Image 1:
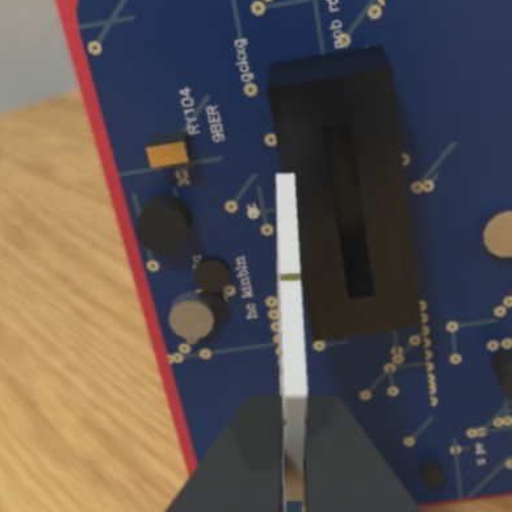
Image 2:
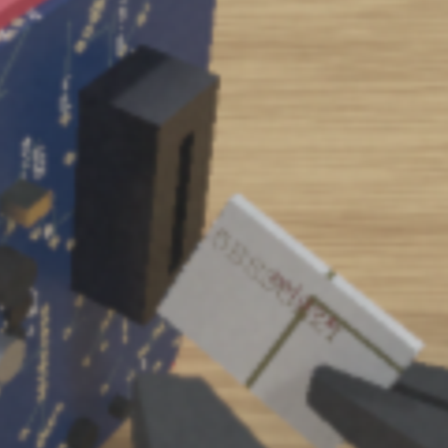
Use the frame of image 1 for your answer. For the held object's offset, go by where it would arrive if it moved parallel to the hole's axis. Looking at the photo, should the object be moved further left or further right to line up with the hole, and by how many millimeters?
Further right, 8.7 mm
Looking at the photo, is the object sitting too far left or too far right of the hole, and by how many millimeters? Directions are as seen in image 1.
Too far left, 8.7 mm
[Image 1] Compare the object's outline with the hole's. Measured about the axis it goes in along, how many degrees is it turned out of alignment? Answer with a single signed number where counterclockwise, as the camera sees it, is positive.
-9.5 degrees
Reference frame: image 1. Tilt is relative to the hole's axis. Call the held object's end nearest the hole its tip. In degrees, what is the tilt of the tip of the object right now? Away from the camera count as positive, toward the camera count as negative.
-19.0°
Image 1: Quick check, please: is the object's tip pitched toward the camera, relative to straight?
Yes
